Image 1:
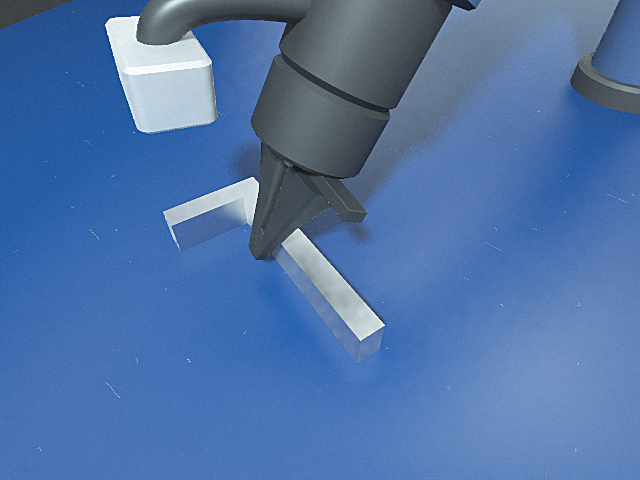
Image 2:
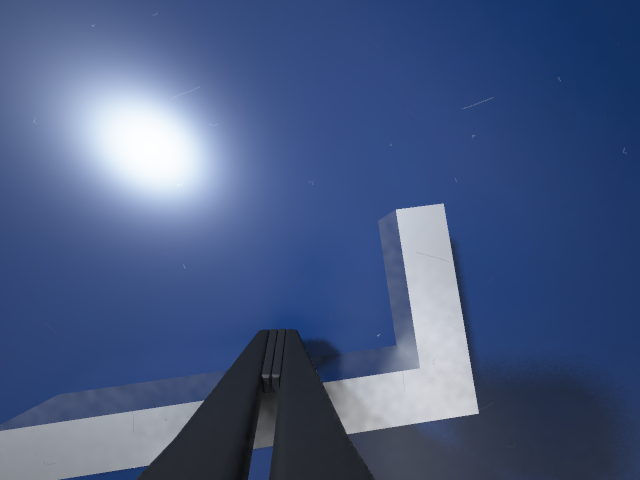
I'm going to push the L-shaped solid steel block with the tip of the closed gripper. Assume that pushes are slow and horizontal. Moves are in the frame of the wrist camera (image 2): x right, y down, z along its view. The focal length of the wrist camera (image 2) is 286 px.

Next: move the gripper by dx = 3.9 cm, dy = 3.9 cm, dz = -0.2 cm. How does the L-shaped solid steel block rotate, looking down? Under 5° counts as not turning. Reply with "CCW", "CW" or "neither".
CW

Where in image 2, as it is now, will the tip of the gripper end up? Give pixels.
(409, 472)

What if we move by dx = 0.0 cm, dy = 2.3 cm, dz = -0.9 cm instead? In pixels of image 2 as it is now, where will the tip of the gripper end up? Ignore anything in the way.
(273, 433)
